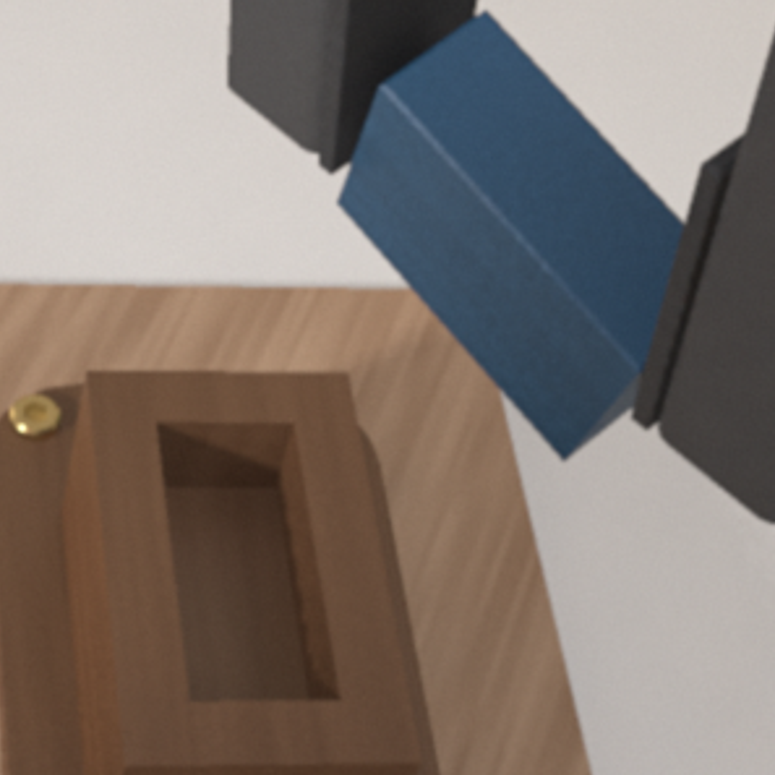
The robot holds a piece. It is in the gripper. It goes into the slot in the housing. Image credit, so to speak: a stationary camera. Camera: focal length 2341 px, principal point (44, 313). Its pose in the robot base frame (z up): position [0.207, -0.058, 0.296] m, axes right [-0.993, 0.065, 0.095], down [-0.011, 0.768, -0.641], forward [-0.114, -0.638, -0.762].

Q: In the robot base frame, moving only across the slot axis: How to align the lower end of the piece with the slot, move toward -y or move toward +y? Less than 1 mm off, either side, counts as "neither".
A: neither
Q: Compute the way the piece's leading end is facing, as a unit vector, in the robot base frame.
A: [-0.09, -0.34, -0.94]
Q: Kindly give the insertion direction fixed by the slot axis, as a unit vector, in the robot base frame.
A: [0.00, 0.00, -1.00]
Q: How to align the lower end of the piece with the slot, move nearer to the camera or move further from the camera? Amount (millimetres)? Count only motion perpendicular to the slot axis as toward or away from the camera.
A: Nearer, 5 mm
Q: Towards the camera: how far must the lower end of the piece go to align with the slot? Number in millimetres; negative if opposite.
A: 5
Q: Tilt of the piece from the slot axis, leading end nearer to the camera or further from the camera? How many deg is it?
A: Further, 20 degrees
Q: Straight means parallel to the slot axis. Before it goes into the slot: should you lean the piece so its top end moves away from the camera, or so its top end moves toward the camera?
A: away
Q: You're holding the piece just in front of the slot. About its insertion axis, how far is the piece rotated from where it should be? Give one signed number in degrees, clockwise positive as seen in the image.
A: -35°
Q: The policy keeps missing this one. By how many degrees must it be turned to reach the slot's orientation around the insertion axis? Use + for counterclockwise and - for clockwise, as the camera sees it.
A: -35°
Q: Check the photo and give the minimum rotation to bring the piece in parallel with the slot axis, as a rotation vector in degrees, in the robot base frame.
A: [20, -5, 0]
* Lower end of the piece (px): (495, 294)
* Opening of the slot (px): (244, 555)
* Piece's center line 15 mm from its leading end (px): (537, 224)
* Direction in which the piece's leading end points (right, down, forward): [-0.03, 0.34, 0.94]
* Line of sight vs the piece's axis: 24 degrees
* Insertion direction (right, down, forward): [-0.09, 0.64, 0.76]
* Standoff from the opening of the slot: 38 mm
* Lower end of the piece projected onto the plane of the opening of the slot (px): (395, 561)
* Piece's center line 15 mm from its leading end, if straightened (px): (543, 164)
